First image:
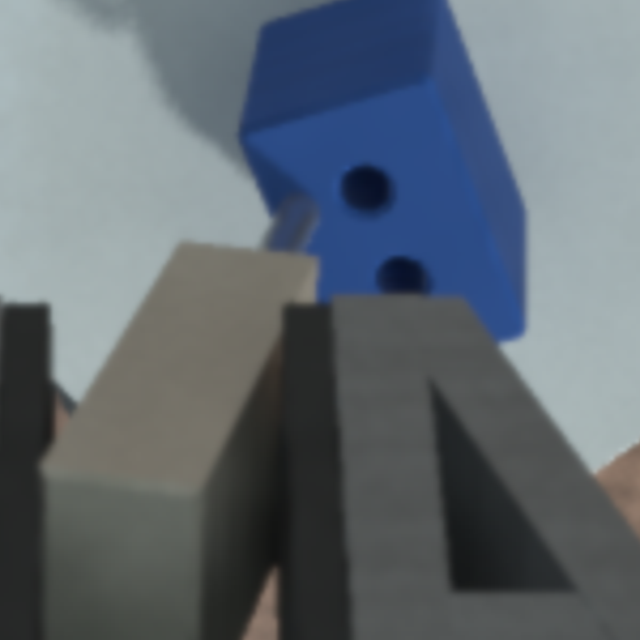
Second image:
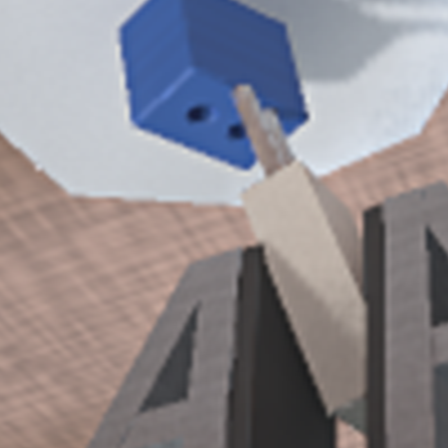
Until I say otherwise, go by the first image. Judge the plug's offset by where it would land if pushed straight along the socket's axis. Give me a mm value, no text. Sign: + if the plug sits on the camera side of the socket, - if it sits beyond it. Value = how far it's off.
-1.7

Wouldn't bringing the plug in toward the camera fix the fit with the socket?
Yes

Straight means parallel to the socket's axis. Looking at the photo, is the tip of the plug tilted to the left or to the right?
To the right.

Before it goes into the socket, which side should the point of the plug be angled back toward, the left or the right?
It should be angled back toward the left.

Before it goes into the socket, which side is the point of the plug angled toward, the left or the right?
It's angled toward the right.

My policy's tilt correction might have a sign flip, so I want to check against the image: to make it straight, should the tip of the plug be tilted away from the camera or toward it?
The tip should be tilted toward the camera.

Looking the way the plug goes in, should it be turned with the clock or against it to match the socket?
Against it

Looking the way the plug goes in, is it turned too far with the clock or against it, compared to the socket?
With it

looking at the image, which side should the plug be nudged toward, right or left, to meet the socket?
right
